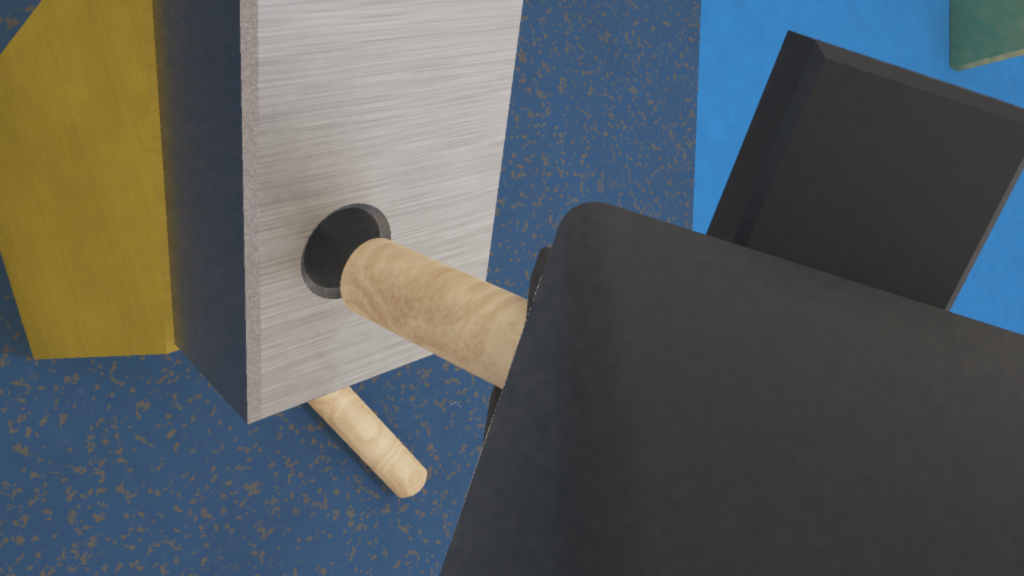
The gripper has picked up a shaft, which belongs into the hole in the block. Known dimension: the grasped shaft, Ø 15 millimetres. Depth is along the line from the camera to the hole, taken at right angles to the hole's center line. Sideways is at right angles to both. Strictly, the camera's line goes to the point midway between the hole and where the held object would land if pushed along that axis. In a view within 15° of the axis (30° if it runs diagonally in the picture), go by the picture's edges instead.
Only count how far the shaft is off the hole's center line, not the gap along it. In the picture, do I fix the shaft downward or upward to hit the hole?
Fix it upward in the picture.
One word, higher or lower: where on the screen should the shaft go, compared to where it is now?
higher
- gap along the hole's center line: 2.8 mm
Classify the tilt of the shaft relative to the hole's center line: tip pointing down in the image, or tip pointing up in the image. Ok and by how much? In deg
down, 9°
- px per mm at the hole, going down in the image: 5.4
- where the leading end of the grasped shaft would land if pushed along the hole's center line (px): (356, 266)
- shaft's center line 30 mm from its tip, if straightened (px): (466, 352)
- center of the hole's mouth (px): (347, 252)
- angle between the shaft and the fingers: 52°
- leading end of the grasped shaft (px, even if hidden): (365, 273)
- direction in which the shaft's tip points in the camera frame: [-0.75, -0.32, 0.58]
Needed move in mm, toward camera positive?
4.2 mm
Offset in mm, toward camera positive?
-4.2 mm
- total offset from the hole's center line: 4.4 mm
